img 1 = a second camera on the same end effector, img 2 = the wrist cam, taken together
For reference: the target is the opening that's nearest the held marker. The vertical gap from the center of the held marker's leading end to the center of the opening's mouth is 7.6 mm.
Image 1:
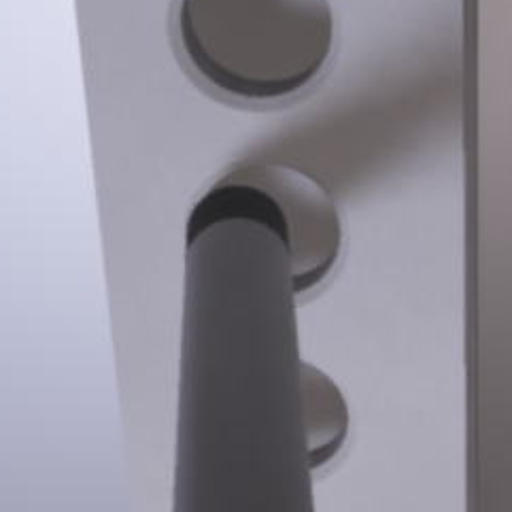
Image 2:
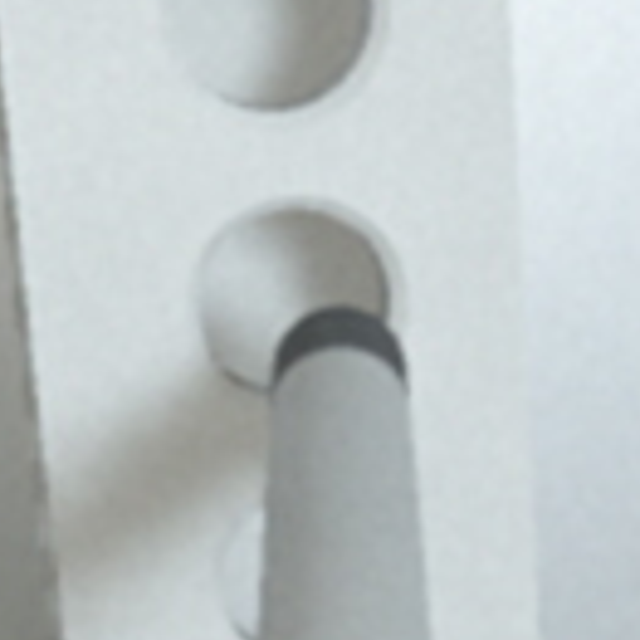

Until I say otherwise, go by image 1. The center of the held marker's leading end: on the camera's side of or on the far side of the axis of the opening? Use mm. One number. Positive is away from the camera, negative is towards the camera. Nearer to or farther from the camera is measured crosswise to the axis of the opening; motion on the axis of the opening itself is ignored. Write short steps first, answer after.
Image 1: leading end at x=237, y=231, opening at x=267, y=236
Image 2: leading end at x=339, y=367, opening at x=297, y=309
Let g be the gap along the axis, d the offset away from image 1's camera, and s the offset to the right in image 1
s ≈ -3.8 mm
In image 1 it looks 0.7 mm out along the axis: 0.45 g + 0.89 d + 0.02 s = 0.7
In image 2 it looks 6.6 mm out along the axis: 0.26 g - 0.54 d - 0.8 s = 6.6
Solving: g = 7.6 mm, d = -3.0 mm
So: -3.0
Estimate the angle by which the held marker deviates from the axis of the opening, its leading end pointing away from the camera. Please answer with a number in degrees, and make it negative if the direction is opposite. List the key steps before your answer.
Leading end at x=237, y=231
50 mm back along its center line: x=240, y=395
If it were straight, that would be at x=157, y=438
The difference has a component of 63.8 px towards the camera
At about 8.23 px/mm, that's 63.8 / 8.23 = 7.8 mm
Its rear end leans asin(7.8 / 50) = 9° that way, so its leading end points away from the camera
So: 9
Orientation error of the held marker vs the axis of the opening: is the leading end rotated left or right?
Left
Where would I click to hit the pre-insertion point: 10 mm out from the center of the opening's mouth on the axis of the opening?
x=255, y=270
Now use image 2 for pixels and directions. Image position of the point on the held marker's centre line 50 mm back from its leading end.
x=343, y=585
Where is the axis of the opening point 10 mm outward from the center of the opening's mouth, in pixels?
x=315, y=331
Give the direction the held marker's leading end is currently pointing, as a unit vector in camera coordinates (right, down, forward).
[-0.02, -0.43, 0.90]
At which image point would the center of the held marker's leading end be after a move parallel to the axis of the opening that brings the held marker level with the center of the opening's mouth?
x=325, y=349
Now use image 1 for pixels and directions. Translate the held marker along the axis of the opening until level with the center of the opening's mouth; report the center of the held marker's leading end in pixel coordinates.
x=246, y=206
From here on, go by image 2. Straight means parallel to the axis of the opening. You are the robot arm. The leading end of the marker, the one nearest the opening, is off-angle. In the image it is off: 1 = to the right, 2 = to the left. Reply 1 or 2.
1
